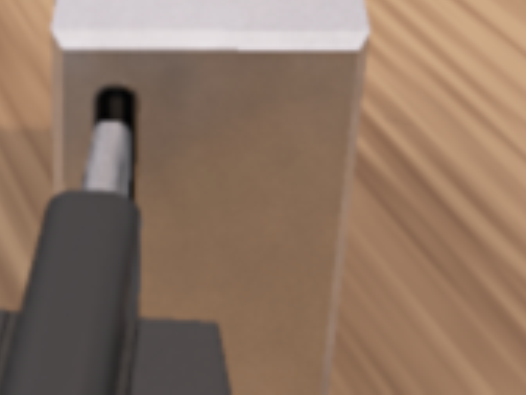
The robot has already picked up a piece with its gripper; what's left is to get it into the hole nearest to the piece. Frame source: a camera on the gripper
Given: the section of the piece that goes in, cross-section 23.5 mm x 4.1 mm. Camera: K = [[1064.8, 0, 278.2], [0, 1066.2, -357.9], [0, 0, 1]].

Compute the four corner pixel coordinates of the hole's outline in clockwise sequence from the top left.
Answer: (95, 86), (137, 86), (133, 241), (94, 241)
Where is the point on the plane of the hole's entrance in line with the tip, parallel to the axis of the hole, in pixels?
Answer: (115, 153)
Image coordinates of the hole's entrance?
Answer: (115, 166)
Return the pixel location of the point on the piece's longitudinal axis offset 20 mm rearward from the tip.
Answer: (77, 380)
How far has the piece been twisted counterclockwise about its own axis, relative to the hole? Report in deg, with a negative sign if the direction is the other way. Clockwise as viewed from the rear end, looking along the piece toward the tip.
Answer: 0.0
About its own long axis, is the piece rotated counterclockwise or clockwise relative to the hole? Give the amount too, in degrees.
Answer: 0.0°
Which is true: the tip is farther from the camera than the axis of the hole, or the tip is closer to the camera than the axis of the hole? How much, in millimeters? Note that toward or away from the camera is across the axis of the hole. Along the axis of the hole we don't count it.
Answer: Closer, 2.1 mm
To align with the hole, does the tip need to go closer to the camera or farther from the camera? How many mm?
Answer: Farther, 2.1 mm
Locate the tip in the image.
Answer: (110, 201)
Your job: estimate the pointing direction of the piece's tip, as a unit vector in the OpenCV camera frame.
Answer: [0.01, -0.36, 0.93]
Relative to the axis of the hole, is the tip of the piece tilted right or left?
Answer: Right
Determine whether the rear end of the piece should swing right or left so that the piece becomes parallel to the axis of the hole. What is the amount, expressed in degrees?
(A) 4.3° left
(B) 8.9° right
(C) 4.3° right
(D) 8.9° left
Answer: C
